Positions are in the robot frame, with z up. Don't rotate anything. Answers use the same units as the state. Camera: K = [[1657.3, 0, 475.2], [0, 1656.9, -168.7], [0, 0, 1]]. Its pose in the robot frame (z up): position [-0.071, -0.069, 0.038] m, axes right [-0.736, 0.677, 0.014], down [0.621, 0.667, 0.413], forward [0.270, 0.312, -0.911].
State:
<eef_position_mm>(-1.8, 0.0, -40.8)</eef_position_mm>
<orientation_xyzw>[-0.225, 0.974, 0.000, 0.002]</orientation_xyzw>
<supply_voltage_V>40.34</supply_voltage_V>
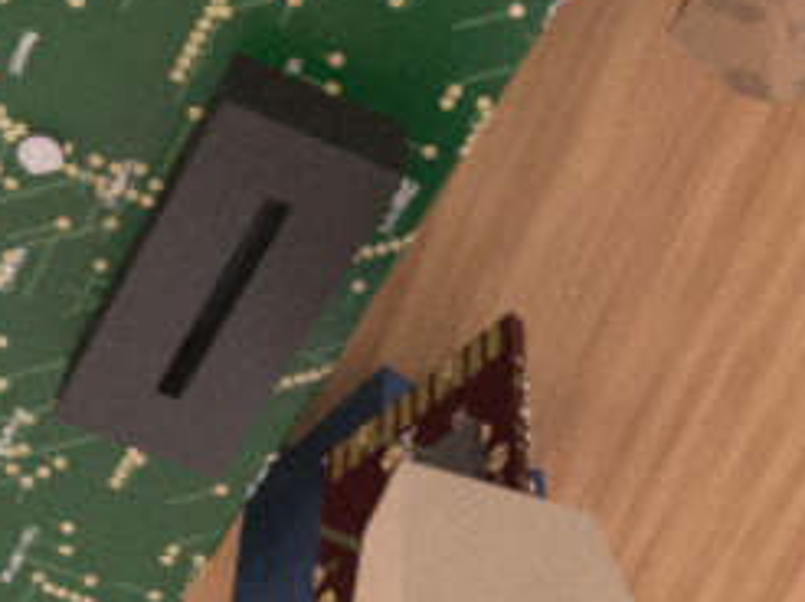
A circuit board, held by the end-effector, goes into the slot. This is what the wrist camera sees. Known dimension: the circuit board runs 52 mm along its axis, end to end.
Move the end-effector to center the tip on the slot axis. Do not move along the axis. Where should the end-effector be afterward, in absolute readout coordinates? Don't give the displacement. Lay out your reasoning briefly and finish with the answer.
Now at (-1.8, 0.0, -40.8)
Move by (6.0, -17.5, 0.0)
x: -1.8 + 6.0 = 4.2
y: 0.0 - 17.5 = -17.5
z: -40.8 + 0.0 = -40.8
Answer: (4.2, -17.5, -40.8)

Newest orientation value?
[-0.225, 0.974, 0.000, 0.002]

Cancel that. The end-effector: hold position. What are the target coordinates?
(-1.8, 0.0, -40.8)
